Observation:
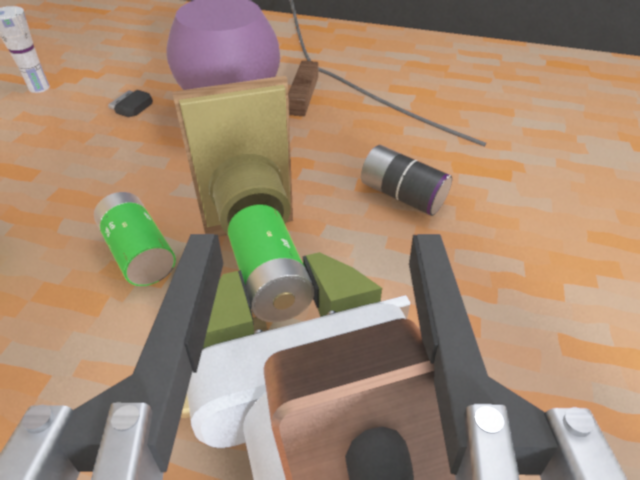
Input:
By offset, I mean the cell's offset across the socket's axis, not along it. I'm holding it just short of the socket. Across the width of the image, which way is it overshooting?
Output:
To the left.

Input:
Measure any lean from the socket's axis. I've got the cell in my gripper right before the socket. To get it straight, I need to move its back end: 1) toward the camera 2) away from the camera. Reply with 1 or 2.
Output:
2

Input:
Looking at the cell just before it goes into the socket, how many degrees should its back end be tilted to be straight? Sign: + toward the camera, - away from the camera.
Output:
-6°

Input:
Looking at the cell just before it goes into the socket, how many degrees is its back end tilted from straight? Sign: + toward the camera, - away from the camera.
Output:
+6°

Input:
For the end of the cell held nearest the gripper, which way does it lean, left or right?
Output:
right

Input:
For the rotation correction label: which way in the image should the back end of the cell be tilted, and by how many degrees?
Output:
Left, 2°

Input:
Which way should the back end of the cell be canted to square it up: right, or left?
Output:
It should be canted left.
